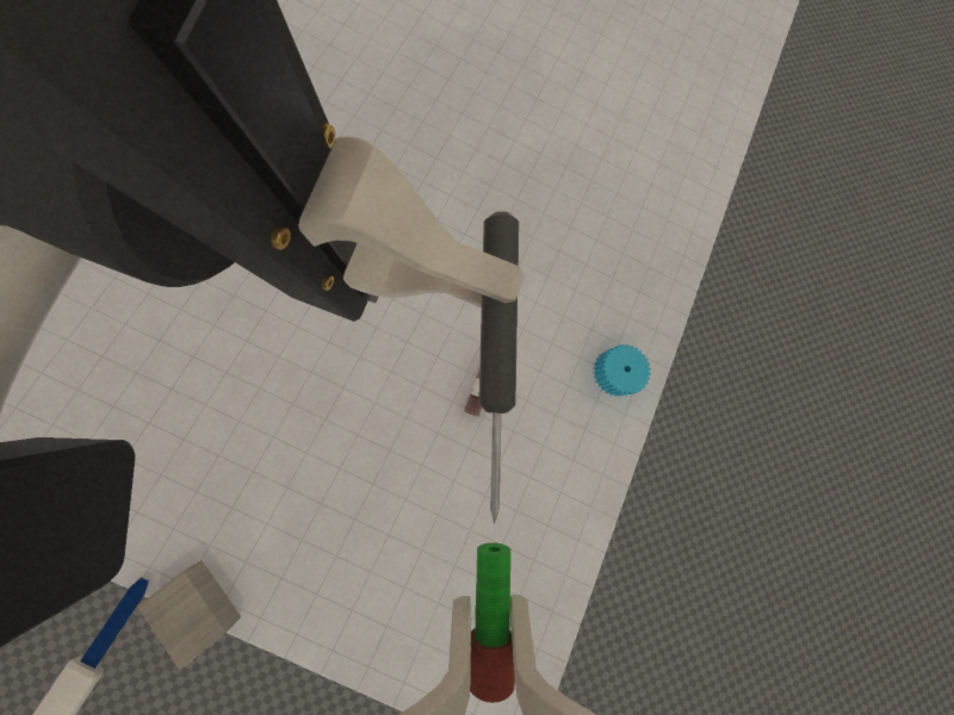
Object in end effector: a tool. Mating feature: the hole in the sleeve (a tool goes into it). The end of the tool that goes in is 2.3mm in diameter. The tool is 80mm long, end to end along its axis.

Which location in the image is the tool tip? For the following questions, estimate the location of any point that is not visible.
(494, 523)
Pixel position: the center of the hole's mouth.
(494, 549)
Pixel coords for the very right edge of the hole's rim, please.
(500, 549)
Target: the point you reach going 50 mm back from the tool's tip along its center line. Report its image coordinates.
(498, 327)
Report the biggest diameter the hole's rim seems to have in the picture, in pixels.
12 px
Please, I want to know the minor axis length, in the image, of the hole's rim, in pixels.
5 px
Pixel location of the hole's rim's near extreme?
(493, 551)
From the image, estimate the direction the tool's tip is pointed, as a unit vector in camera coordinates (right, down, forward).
[-0.03, 1.00, -0.09]
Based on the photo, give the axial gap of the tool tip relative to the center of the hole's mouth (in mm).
6 mm
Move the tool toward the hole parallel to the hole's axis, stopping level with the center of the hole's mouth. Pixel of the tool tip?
(493, 548)
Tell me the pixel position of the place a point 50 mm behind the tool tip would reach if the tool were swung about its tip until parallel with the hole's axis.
(498, 327)
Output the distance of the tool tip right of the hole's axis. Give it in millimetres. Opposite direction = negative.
0
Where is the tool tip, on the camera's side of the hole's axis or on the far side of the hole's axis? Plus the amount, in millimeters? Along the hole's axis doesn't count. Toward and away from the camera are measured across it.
far side, 1 mm
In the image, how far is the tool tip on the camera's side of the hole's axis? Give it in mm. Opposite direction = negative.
-1
